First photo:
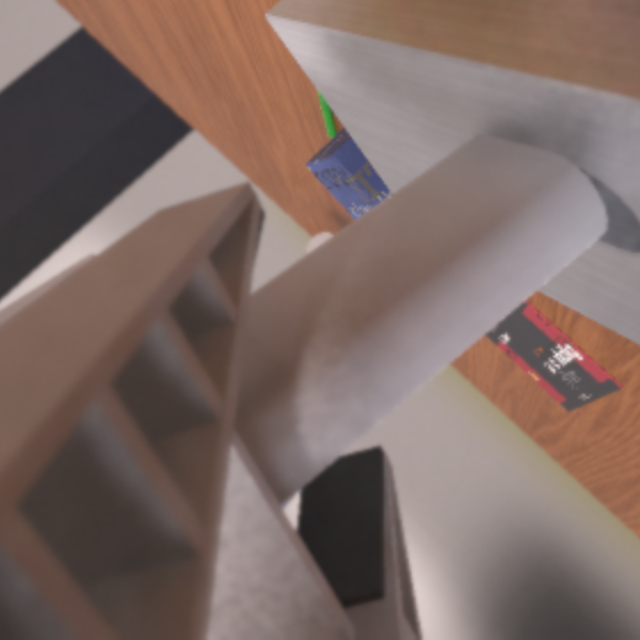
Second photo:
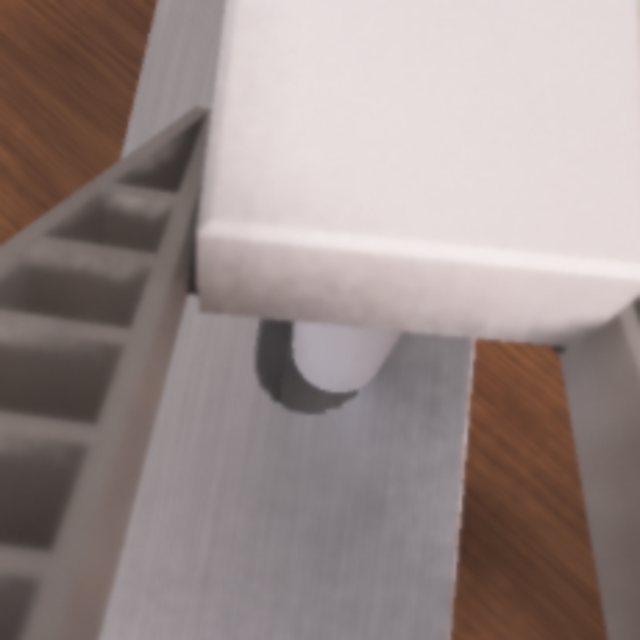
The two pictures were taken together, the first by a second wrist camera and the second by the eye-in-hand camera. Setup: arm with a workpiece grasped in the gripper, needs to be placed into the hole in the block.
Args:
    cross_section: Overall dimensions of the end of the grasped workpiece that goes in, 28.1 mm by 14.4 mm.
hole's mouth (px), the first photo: (556, 195)
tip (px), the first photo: (533, 184)
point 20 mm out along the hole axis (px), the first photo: (466, 295)
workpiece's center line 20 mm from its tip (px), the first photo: (428, 263)
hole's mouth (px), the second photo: (319, 314)
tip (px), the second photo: (341, 304)
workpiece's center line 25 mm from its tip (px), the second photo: (363, 250)
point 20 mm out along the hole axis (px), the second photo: (304, 270)
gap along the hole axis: 1.7 mm
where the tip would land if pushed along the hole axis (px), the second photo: (342, 308)
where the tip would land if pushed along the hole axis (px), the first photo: (540, 176)
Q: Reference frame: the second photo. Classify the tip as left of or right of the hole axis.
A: right
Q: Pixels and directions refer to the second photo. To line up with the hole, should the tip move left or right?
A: left
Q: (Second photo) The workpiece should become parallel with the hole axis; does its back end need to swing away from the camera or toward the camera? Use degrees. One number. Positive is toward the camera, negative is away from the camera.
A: -5
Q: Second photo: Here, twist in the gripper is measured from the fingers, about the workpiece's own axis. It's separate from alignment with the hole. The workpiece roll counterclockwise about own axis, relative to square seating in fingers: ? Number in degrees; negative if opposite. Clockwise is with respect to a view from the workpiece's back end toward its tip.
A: 4
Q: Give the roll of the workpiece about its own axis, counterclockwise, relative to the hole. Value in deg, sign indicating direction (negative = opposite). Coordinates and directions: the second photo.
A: 4
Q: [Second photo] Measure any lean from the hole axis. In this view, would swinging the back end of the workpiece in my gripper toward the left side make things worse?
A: No
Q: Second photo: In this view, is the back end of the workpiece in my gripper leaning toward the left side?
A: No
